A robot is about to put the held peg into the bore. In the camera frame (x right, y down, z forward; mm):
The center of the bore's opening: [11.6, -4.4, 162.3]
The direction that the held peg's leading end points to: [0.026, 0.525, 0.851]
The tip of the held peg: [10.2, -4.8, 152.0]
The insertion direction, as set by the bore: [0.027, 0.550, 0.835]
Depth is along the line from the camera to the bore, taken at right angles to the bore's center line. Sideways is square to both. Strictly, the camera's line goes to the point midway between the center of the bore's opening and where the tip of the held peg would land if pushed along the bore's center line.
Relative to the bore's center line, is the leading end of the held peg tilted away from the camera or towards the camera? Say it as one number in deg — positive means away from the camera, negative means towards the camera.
2

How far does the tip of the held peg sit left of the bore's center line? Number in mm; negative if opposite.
0.7

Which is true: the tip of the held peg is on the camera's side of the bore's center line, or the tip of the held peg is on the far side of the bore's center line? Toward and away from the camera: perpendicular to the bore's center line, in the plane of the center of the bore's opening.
camera's side

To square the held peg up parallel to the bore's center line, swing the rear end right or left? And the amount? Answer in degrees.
0°
